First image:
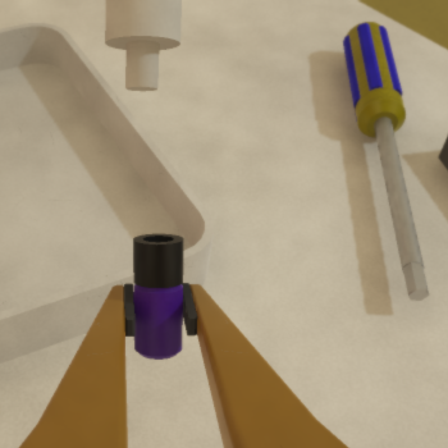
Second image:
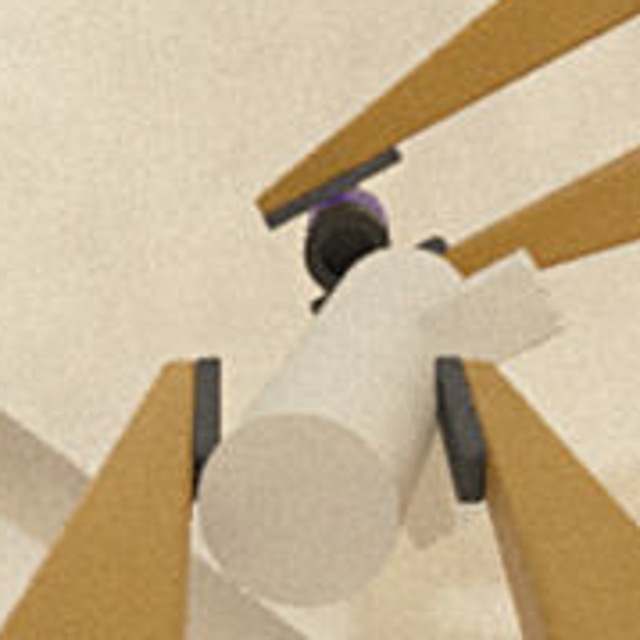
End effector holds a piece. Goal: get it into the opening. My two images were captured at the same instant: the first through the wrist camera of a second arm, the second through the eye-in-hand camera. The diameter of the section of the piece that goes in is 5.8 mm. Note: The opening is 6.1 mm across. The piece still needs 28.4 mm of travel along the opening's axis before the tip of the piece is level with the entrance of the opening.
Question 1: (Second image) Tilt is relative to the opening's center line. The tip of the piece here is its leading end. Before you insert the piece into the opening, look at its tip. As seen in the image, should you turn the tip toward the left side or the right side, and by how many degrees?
The left side, 8 degrees
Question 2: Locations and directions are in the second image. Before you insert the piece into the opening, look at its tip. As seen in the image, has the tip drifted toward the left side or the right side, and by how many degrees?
The right side, 8 degrees
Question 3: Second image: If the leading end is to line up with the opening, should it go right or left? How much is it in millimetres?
left, 6 mm
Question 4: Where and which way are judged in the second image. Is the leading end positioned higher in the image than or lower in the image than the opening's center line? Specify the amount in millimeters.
0 mm
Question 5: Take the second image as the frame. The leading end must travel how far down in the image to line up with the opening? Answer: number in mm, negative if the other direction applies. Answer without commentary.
0
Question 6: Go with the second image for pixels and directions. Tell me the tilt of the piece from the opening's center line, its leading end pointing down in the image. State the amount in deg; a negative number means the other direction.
-2
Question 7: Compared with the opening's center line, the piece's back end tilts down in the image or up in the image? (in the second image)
down
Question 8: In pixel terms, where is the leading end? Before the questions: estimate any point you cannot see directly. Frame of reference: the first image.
(141, 89)
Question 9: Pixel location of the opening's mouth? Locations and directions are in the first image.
(158, 238)
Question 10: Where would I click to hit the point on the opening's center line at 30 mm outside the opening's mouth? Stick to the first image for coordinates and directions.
(158, 79)
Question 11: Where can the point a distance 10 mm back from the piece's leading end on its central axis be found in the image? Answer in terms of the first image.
(143, 30)
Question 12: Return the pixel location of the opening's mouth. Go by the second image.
(347, 253)
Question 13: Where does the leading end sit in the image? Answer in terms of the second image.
(412, 300)
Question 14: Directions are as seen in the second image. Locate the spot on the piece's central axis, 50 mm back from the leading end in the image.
(337, 437)
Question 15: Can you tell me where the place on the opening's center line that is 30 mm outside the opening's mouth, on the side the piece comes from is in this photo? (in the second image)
(347, 299)
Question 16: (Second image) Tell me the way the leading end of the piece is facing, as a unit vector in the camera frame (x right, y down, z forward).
[0.19, -0.25, 0.95]
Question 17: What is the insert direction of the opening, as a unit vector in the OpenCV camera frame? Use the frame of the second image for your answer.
[0.05, -0.22, 0.97]
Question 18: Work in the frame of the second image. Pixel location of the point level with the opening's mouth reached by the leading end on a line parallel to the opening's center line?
(404, 257)
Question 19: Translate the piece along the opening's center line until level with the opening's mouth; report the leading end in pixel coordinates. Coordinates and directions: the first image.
(142, 245)
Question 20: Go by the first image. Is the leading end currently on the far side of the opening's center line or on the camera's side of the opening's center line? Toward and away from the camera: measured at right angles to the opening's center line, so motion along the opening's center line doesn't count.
camera's side
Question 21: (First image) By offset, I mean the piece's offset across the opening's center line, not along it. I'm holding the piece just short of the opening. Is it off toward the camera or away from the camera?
It's off toward the camera.
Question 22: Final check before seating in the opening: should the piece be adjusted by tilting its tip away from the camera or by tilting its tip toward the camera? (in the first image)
It should be adjusted by tilting its tip 8° away from the camera.
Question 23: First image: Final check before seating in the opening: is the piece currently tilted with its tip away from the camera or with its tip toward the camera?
It is tilted with its tip 8° toward the camera.
